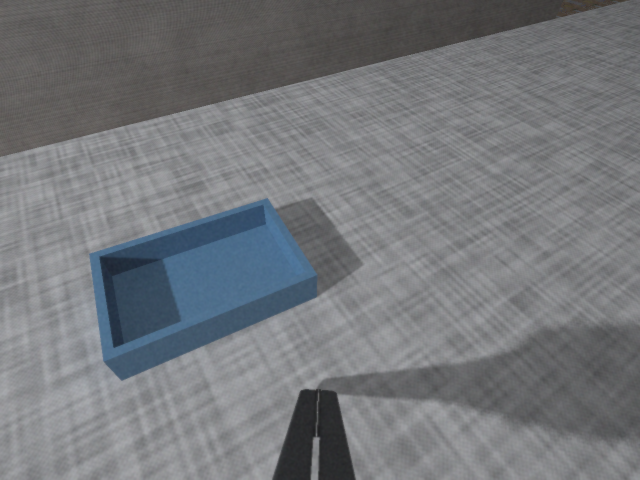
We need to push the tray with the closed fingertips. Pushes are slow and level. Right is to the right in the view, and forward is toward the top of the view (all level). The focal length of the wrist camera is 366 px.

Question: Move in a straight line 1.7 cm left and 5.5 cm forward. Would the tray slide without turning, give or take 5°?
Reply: No.

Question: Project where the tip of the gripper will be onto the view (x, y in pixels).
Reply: (284, 280)

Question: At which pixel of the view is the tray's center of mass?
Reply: (206, 279)

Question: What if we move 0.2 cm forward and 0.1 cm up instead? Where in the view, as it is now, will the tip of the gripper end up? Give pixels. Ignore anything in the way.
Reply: (318, 387)
